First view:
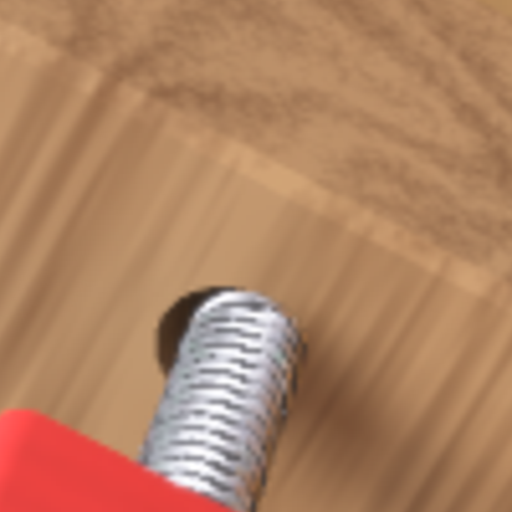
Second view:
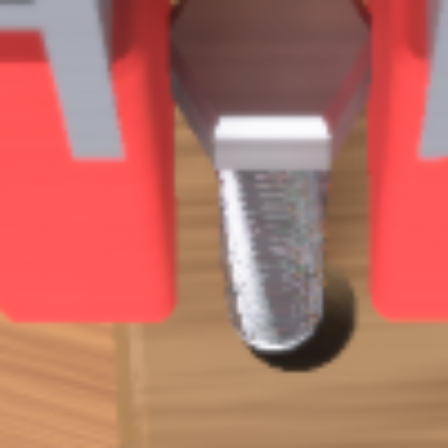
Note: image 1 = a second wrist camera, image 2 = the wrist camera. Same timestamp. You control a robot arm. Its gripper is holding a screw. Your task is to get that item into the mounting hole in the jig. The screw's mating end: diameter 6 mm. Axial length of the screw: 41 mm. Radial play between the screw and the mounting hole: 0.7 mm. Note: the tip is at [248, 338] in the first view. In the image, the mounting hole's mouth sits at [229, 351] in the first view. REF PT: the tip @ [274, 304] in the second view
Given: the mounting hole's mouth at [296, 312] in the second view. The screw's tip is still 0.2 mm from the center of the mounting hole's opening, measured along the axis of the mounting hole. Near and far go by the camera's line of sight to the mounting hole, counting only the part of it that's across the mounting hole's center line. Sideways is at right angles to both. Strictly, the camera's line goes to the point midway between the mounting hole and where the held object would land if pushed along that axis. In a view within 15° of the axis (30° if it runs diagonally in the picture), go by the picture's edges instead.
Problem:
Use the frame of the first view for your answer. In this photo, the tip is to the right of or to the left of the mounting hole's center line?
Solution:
right
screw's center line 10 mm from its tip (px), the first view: [208, 453]
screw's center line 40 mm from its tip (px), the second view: [269, 40]
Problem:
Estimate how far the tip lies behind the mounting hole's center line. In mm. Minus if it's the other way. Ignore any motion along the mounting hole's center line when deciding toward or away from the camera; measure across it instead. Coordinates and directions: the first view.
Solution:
-1.2
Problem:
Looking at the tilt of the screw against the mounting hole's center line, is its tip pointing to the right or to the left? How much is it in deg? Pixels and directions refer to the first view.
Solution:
left, 2°
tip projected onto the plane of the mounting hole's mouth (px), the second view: [274, 305]
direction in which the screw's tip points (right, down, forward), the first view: [0.00, -0.49, 0.87]
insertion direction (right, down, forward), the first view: [0.02, -0.46, 0.89]
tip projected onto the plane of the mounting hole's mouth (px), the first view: [249, 336]
